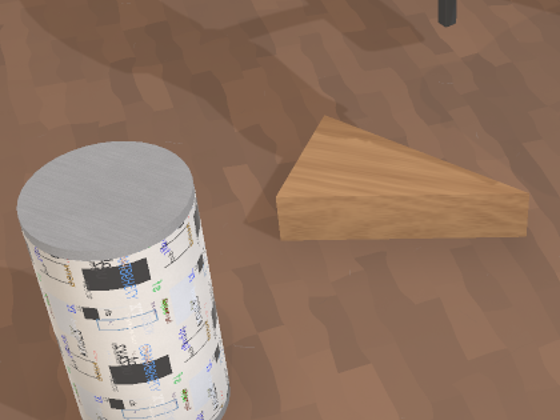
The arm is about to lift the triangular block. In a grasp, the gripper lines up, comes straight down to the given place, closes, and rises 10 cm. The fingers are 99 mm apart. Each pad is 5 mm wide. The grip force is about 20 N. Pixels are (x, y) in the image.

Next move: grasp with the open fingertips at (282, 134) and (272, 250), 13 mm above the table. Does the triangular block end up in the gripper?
No
